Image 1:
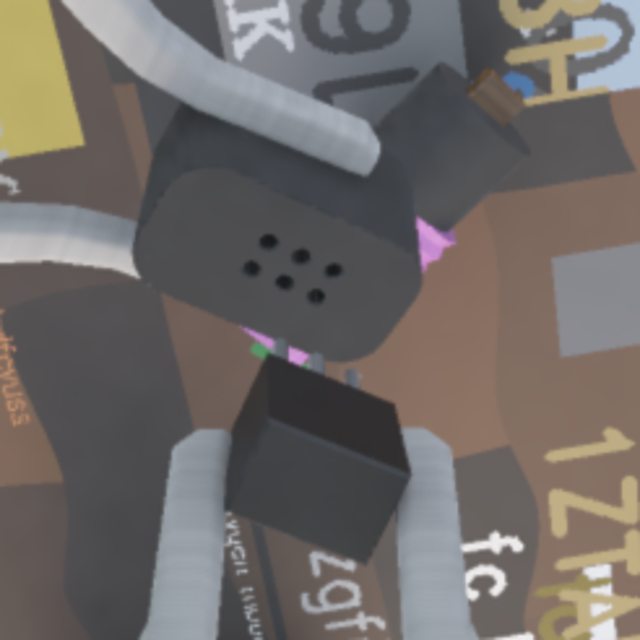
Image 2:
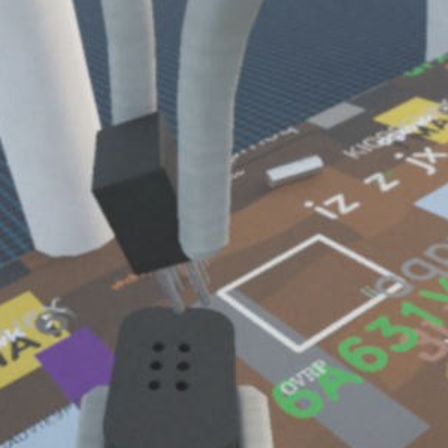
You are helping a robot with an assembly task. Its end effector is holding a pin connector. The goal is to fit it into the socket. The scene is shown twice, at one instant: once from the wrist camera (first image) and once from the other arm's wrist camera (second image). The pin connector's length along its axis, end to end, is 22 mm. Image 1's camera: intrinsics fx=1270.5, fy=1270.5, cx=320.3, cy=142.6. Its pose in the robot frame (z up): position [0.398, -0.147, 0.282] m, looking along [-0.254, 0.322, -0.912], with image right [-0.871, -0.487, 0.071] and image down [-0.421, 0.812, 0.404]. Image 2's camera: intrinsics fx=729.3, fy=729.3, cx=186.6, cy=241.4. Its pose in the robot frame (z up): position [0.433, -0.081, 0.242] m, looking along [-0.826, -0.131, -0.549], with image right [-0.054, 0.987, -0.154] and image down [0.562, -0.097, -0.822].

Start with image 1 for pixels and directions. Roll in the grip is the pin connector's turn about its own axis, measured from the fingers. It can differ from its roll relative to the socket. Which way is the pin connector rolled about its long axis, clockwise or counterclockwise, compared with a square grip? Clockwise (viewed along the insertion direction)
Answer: Clockwise

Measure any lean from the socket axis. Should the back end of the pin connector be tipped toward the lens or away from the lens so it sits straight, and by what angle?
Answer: Away from the lens, 19°

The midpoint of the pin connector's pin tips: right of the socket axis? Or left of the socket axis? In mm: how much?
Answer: Right, 1.7 mm

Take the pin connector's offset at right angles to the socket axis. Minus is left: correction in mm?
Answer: -1.7 mm

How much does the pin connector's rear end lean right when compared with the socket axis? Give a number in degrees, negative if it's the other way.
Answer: 2

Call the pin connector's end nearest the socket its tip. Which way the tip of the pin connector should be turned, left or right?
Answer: It should be turned to the right.

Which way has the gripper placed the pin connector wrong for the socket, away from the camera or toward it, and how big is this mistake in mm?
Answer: Away from the camera, 3.9 mm.

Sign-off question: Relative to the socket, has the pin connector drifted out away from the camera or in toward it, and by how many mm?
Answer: Out away from the camera, 3.9 mm
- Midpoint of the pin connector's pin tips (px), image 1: (308, 377)
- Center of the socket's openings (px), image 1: (292, 270)
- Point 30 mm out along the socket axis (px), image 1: (283, 514)
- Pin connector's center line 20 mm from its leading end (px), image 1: (316, 482)
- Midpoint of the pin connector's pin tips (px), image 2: (191, 286)
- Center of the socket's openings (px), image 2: (169, 365)
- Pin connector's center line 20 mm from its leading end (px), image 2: (133, 160)
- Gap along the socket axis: 10.5 mm
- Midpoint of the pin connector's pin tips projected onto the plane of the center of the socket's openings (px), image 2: (191, 348)
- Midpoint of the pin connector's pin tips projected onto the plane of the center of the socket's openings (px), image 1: (309, 303)
